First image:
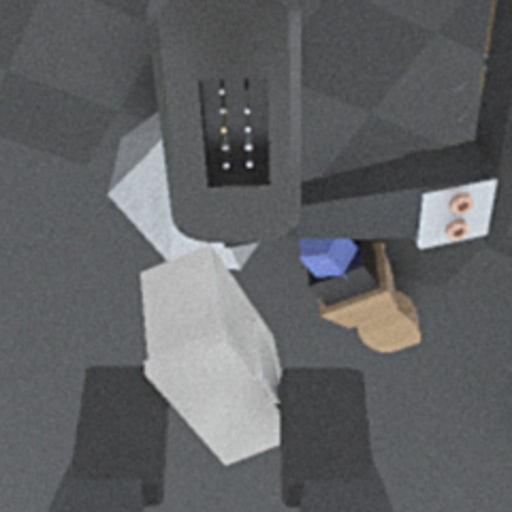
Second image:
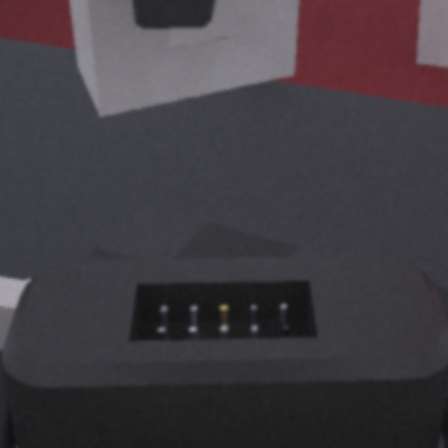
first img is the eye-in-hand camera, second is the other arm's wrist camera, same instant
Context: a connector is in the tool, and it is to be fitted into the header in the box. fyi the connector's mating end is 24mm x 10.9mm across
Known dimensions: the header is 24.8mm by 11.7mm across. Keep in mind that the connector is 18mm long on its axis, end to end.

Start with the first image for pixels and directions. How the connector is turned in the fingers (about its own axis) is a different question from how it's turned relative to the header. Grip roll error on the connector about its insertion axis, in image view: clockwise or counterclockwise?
counterclockwise
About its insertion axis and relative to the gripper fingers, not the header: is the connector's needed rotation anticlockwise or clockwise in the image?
clockwise
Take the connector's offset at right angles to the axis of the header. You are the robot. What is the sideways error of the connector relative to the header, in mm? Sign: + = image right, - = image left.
-4 mm
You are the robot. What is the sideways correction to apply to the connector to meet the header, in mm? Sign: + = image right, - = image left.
+4 mm
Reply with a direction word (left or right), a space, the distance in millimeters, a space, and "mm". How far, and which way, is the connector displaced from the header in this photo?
left 4 mm
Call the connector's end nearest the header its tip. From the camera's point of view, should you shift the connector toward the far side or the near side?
The near side
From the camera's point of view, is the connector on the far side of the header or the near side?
The far side
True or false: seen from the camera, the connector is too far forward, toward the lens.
False
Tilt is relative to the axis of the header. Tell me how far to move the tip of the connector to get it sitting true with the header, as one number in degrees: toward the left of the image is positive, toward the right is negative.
-9°
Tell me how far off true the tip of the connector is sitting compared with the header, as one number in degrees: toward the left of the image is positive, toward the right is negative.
9°
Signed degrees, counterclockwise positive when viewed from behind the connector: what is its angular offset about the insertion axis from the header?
+21
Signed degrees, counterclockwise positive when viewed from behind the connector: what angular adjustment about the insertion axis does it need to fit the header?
-21
